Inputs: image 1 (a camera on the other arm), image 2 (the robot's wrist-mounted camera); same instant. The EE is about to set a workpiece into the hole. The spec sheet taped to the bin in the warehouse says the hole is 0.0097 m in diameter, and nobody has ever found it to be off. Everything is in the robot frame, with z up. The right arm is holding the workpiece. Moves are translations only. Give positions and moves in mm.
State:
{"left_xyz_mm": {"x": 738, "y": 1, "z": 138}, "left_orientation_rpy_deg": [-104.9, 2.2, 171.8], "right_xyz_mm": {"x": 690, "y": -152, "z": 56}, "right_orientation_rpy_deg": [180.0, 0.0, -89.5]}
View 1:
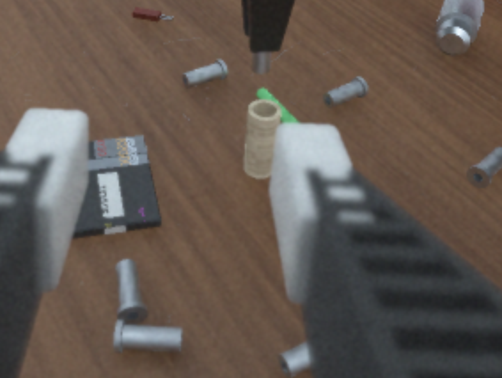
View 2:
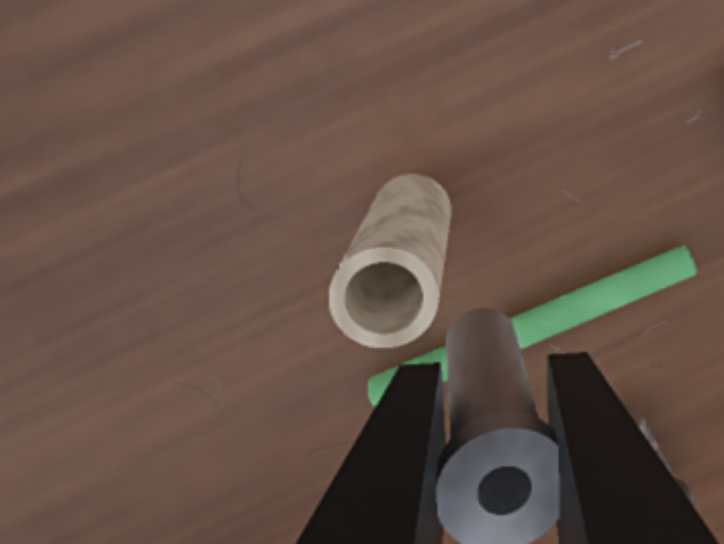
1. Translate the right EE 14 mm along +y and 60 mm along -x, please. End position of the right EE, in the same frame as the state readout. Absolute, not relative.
{"x": 630, "y": -138, "z": 56}
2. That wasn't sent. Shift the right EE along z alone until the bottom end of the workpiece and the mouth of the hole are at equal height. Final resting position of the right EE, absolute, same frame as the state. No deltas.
{"x": 690, "y": -152, "z": 44}
